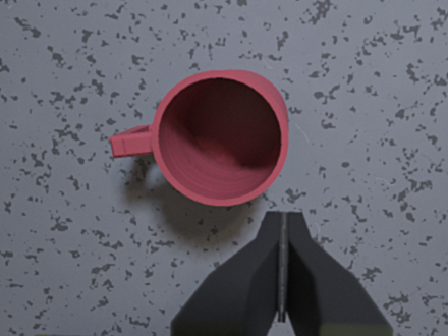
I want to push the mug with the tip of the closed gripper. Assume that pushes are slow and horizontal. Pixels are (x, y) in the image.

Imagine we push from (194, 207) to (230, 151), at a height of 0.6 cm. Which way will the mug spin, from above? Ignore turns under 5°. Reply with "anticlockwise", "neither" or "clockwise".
anticlockwise
